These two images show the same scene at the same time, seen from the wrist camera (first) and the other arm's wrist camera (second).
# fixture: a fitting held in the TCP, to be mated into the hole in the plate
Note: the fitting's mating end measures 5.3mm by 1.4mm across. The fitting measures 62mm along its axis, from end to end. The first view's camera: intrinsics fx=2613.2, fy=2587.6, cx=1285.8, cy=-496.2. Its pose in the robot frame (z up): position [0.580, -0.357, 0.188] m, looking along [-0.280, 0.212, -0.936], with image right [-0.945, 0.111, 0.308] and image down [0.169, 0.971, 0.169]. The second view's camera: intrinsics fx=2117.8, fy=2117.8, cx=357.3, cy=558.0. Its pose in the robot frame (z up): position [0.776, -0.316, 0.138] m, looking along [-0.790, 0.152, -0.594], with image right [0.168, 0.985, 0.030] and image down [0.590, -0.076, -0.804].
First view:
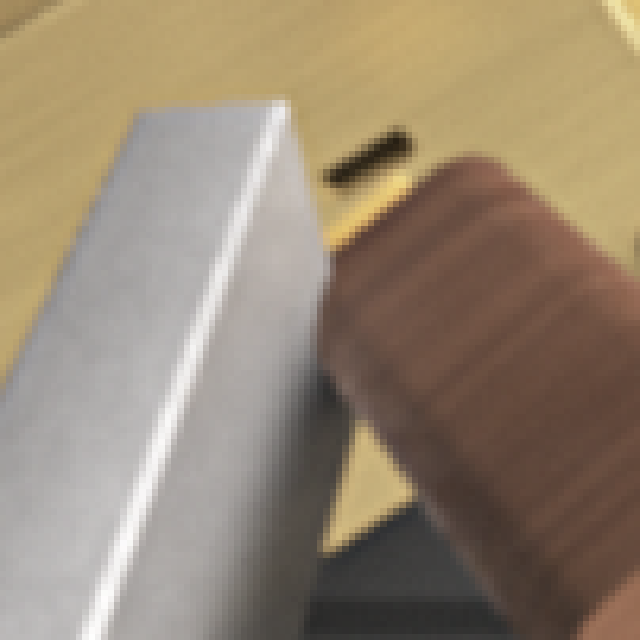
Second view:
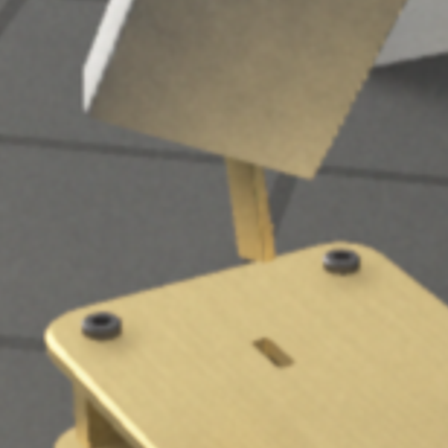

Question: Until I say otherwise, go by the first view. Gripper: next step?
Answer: Tilt the fitting's rear end 13° left and 9° away from the camera, pivoting on its tip. Move the fitting 1.6 mm away from the camera. Then push it straight in.
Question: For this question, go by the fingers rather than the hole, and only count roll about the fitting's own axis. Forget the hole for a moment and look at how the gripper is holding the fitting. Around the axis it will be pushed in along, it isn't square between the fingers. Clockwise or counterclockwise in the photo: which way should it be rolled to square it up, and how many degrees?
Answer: clockwise, 31 degrees
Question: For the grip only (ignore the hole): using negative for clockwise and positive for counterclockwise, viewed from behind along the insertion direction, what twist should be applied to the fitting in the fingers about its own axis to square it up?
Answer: -31°
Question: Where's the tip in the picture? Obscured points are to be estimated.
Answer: (367, 213)
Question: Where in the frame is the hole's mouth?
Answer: (366, 165)
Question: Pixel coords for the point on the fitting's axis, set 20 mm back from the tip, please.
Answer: (458, 310)
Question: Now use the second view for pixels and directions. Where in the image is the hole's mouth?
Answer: (273, 352)
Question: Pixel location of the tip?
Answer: (257, 258)
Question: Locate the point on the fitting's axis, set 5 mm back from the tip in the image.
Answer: (250, 207)
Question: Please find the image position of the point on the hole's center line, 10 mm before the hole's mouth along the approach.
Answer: (274, 264)
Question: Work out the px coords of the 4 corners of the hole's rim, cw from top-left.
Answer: (249, 341), (267, 336), (298, 363), (279, 369)
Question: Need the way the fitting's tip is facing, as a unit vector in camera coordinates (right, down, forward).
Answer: [0.12, 0.92, 0.38]
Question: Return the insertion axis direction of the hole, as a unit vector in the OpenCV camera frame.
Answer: [-0.03, 0.80, 0.59]
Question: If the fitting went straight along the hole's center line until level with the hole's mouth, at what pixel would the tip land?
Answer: (257, 350)
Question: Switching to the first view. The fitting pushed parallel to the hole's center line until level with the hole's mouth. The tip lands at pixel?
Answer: (371, 140)
